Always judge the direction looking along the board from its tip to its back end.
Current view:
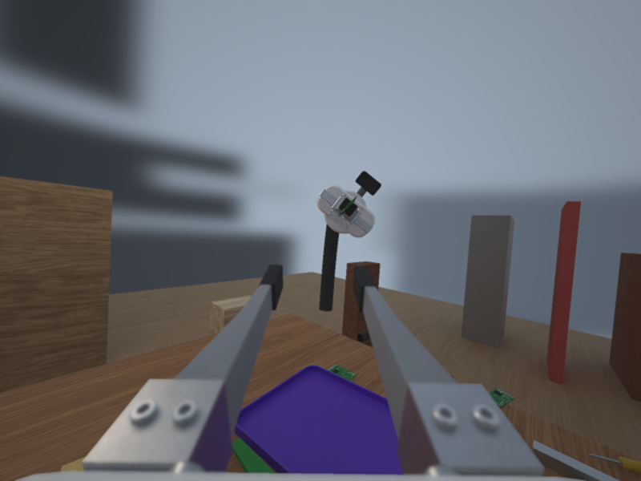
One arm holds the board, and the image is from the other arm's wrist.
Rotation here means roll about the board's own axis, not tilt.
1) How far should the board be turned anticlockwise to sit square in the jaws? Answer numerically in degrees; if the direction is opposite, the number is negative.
6
